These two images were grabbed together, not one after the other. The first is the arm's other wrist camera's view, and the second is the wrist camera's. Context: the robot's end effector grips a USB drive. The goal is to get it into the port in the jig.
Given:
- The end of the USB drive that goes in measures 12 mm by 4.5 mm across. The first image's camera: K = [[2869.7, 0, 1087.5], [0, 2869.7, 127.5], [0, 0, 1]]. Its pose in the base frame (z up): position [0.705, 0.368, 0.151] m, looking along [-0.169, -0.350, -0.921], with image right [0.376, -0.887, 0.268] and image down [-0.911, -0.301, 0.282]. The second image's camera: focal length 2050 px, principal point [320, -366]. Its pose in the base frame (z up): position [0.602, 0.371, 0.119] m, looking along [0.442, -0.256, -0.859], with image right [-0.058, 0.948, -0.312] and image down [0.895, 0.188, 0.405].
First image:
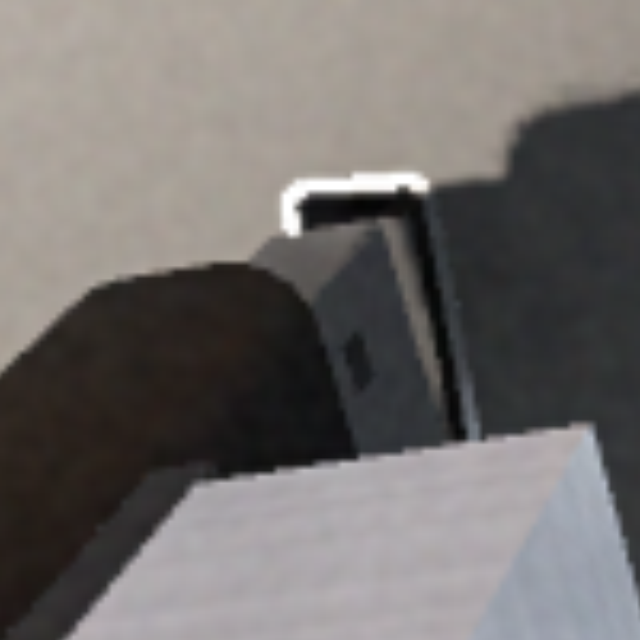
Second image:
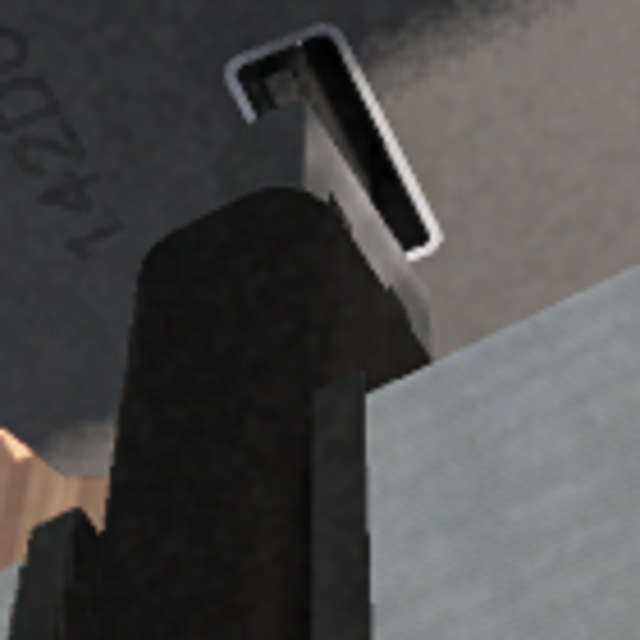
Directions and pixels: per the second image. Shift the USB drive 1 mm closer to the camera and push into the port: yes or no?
No. Turn the USB drive 5° clockwise, as seen from its tail end. Then make that move, and push it straight in.
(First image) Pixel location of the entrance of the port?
[386, 341]
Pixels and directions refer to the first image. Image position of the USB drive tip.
[368, 373]
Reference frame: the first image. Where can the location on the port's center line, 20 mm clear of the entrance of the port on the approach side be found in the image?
[197, 588]
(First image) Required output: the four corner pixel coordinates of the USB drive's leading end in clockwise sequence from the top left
[266, 235], [382, 215], [468, 508], [355, 525]
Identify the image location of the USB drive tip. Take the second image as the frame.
[325, 214]
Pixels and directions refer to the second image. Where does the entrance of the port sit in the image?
[334, 156]
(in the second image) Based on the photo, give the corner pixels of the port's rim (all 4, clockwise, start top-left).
[231, 68], [329, 29], [434, 241], [339, 278]
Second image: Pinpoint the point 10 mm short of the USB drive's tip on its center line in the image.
[325, 349]
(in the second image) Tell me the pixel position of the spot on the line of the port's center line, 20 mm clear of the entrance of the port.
[336, 431]
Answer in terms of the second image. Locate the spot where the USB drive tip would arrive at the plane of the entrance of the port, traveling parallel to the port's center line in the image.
[325, 167]
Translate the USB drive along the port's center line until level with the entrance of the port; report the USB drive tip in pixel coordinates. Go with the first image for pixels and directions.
[401, 331]
